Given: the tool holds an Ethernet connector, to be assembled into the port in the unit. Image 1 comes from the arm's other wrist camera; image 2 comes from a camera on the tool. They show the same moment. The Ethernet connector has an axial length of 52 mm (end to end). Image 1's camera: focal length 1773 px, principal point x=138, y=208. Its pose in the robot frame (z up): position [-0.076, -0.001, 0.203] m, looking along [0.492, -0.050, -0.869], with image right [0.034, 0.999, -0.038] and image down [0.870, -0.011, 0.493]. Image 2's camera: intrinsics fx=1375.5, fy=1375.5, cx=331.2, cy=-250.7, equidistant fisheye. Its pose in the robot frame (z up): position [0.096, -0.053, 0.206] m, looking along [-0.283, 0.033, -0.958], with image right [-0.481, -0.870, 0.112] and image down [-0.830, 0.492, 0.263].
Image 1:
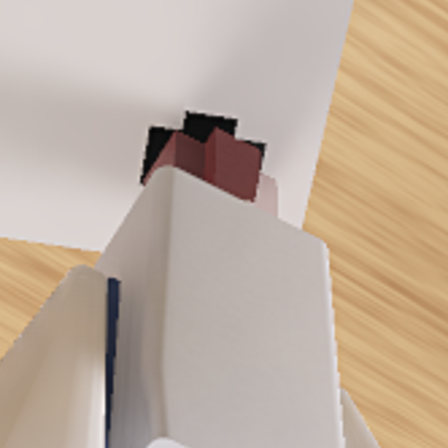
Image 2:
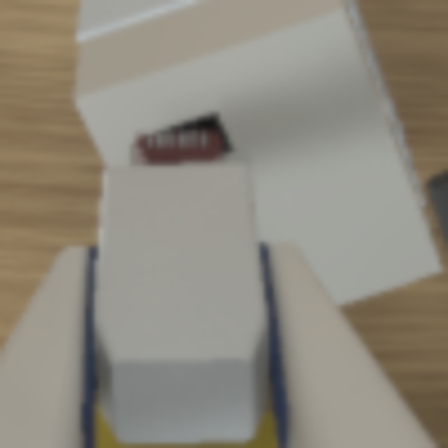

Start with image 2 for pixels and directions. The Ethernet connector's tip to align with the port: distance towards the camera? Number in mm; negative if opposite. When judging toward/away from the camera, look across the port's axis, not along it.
-0.1
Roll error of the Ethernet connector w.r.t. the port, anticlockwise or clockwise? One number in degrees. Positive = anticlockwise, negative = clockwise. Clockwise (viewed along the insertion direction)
-20
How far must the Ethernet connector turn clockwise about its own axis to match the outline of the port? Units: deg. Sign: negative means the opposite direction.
-20
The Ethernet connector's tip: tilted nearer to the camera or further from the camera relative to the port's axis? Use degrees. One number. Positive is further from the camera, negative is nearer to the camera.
2
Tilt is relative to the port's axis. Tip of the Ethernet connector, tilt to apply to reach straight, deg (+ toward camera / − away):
2°
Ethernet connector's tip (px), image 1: x=210, y=178
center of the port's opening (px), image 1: x=202, y=164
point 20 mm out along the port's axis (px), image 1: x=201, y=267
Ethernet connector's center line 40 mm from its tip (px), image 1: x=205, y=424
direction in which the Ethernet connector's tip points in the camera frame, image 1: [0.05, -0.52, 0.86]
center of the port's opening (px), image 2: x=184, y=145
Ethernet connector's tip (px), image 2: x=177, y=152
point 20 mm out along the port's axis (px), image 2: x=187, y=228
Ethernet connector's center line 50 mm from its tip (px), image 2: x=182, y=389
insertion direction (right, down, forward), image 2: [-0.11, -0.26, 0.96]
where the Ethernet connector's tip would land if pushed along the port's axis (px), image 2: x=177, y=144
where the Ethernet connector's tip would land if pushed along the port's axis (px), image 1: x=210, y=169
